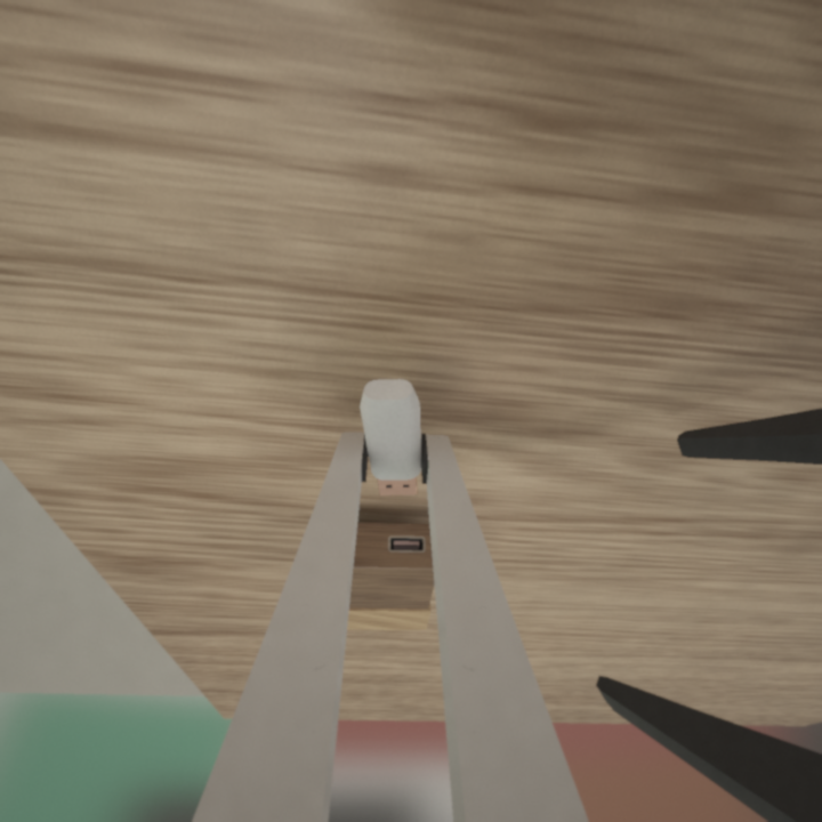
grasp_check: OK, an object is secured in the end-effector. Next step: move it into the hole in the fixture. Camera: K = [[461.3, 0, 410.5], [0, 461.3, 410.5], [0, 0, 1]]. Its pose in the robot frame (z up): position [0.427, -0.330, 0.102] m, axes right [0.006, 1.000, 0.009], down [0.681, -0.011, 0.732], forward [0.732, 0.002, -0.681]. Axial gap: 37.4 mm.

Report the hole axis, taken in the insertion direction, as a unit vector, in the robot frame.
[1.00, -0.07, 0.00]
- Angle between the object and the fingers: 71 deg

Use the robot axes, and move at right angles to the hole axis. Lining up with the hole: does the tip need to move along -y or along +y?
+y
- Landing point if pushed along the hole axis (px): (394, 543)
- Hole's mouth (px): (406, 544)

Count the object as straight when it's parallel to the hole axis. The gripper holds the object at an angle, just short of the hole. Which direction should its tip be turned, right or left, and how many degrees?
Left, 5 degrees

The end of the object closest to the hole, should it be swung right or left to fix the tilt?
It should be swung left.
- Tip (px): (398, 489)

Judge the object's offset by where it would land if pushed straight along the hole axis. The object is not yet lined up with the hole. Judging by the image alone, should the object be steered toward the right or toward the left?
Toward the right

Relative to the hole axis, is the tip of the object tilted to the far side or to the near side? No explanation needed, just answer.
Far side
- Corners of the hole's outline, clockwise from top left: (390, 537), (423, 538), (423, 550), (390, 550)

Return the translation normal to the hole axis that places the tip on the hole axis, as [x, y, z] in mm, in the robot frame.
[0.3, 4.8, 0.0]

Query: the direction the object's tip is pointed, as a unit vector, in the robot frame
[1.00, 0.03, -0.05]
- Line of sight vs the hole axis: 27 deg
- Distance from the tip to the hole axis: 5 mm
